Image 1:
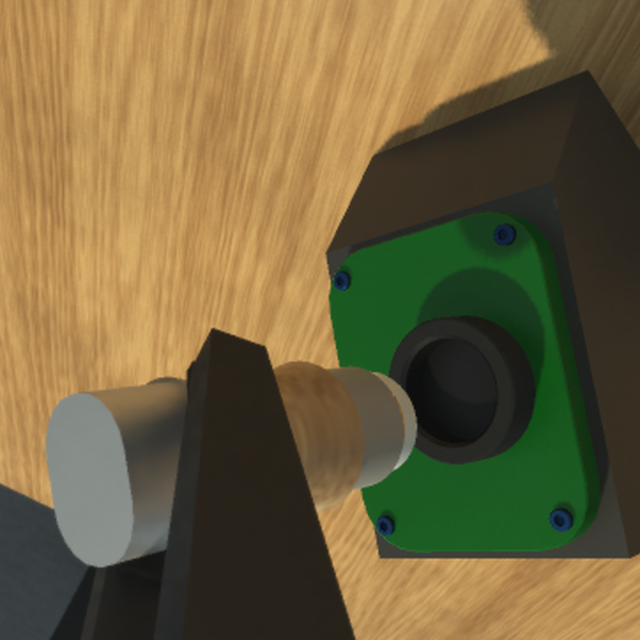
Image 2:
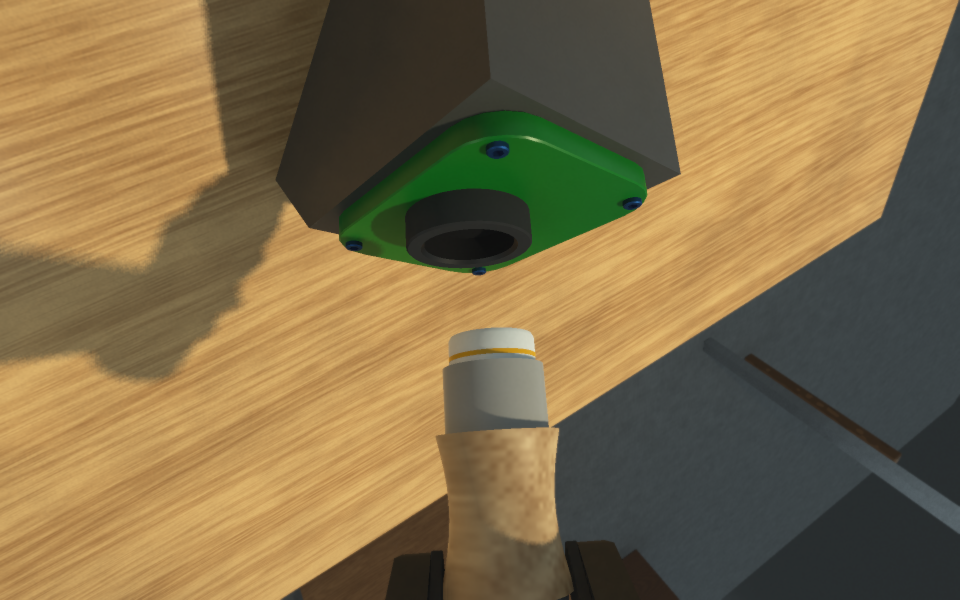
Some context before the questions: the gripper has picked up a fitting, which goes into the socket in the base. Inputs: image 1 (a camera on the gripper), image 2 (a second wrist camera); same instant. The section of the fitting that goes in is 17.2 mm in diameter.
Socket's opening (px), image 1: [446, 391]
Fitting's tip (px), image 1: [376, 421]
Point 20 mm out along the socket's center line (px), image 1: [379, 402]
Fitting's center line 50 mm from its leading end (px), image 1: [151, 466]
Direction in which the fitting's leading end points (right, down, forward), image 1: [0.75, -0.05, 0.66]
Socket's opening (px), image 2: [469, 248]
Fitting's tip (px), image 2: [490, 337]
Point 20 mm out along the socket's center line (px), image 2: [475, 339]
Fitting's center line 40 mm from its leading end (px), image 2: [505, 552]
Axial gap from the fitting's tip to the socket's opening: 20.0 mm
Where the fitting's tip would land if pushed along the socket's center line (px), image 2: [484, 244]
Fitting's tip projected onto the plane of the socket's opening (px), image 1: [443, 409]

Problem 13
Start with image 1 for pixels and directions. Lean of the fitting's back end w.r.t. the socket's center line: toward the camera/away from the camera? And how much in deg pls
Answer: Toward, 1 degree

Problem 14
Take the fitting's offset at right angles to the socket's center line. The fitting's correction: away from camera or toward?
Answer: Toward the camera.

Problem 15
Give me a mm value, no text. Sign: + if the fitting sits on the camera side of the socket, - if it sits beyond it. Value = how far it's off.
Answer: -1.4

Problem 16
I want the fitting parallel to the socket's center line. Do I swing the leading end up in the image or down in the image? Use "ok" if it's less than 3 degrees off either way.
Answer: ok
